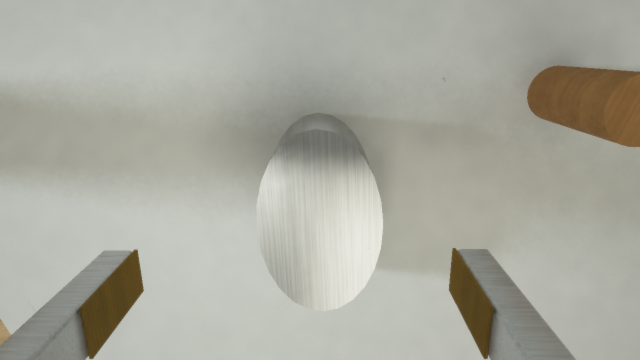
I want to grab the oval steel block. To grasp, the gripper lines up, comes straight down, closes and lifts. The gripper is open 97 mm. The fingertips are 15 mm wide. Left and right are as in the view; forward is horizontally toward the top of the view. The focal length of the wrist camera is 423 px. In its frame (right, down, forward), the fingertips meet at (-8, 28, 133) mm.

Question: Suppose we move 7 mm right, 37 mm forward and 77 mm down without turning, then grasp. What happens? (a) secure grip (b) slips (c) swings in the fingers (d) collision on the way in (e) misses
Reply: b
